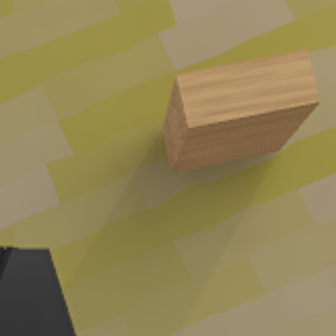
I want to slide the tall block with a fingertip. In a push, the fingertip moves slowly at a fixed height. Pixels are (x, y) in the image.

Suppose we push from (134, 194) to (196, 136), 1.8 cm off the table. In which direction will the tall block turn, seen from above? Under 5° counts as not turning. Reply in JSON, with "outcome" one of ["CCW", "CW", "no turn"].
{"outcome": "CW"}
